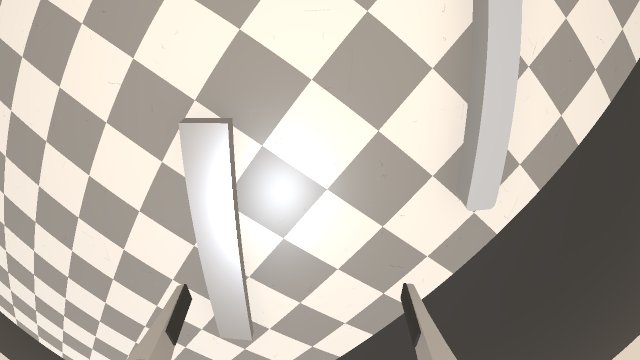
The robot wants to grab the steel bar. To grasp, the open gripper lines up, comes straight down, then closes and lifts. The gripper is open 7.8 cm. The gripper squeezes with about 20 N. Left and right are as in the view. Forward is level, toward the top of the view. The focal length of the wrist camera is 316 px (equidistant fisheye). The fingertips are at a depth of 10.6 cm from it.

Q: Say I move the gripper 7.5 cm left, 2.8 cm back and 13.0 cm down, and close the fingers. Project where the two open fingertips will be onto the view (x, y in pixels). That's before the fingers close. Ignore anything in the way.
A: [164, 188] and [256, 187]

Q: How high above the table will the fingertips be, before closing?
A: 0.6 cm

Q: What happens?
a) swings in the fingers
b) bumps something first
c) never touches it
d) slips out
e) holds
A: a

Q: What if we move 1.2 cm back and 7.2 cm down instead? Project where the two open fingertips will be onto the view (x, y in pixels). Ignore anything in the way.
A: [233, 214] and [370, 211]

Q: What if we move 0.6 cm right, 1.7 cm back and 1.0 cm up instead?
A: [207, 340] and [413, 337]

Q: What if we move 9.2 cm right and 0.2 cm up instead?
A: [438, 293] and [583, 266]

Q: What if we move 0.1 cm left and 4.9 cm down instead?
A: [217, 219] and [376, 216]
